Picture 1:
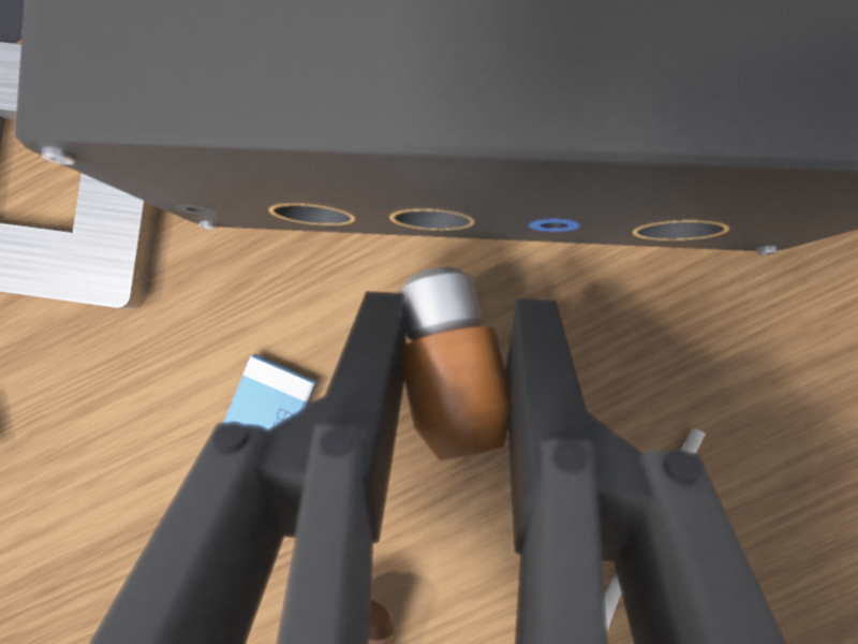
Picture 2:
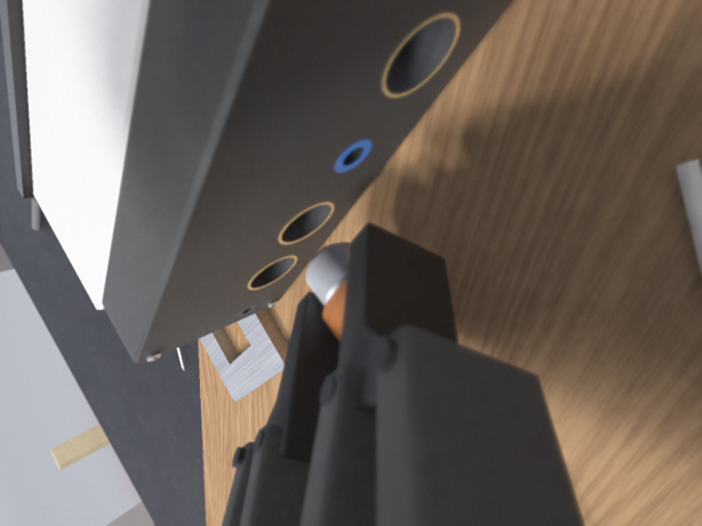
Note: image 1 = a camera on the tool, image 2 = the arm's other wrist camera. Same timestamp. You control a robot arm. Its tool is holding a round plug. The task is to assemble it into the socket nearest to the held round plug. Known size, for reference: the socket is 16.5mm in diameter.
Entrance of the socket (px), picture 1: (432, 220)
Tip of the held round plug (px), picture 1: (433, 276)
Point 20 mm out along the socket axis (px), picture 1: (426, 313)
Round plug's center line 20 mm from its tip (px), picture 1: (453, 369)
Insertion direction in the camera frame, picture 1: [0.05, -1.00, 0.02]
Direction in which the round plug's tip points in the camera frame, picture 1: [-0.20, -0.96, 0.19]
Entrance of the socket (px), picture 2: (306, 223)
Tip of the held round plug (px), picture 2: (327, 259)
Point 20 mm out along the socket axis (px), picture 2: (347, 281)
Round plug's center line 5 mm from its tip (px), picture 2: (337, 271)
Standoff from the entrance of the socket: 0.0123 m
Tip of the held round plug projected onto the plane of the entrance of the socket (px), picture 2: (301, 223)
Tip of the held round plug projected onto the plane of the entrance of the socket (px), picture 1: (436, 217)

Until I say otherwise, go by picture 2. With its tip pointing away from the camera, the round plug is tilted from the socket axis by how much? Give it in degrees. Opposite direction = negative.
+18

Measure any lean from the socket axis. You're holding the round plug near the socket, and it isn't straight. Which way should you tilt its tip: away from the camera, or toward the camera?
toward

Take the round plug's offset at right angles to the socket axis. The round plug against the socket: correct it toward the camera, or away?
away

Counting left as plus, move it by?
-1.1 mm

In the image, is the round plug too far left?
Yes

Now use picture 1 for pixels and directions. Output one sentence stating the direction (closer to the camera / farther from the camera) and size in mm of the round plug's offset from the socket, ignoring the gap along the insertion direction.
The round plug is 2.5 mm closer to the camera.
